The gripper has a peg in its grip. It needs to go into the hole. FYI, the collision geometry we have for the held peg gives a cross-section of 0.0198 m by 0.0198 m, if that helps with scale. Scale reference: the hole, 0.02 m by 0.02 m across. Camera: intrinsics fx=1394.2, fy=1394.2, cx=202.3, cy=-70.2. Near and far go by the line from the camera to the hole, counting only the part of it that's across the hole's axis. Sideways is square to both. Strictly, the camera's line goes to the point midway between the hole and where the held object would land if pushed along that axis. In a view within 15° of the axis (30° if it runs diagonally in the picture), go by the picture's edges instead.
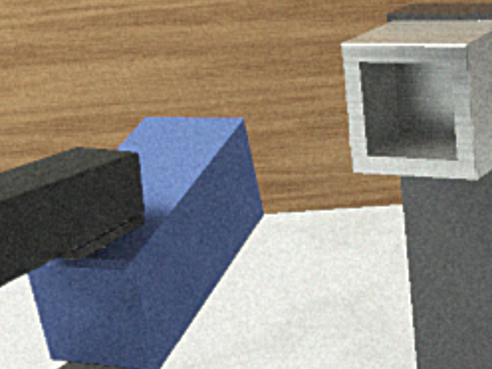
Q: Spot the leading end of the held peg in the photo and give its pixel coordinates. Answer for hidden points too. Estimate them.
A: (207, 163)
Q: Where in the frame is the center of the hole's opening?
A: (407, 110)
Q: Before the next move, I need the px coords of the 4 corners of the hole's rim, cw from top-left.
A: (358, 61), (449, 62), (457, 160), (367, 156)
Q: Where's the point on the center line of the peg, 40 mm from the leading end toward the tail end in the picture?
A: (108, 288)
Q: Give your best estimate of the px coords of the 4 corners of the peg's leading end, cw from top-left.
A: (154, 119), (241, 120), (260, 207), (173, 203)
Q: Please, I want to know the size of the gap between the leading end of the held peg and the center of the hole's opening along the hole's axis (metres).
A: 0.0471 m
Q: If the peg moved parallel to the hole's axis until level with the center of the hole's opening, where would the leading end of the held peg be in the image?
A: (320, 104)
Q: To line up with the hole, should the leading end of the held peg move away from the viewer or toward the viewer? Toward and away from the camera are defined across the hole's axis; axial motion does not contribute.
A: toward
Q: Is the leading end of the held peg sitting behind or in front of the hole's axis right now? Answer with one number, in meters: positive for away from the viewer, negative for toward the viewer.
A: 0.0173
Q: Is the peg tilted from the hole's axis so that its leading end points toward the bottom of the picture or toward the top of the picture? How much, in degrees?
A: up, 15°
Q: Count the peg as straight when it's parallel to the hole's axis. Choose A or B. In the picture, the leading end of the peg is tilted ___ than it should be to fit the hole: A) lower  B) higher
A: B
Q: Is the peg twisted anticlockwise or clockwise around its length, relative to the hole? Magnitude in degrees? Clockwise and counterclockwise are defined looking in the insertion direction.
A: clockwise, 1°
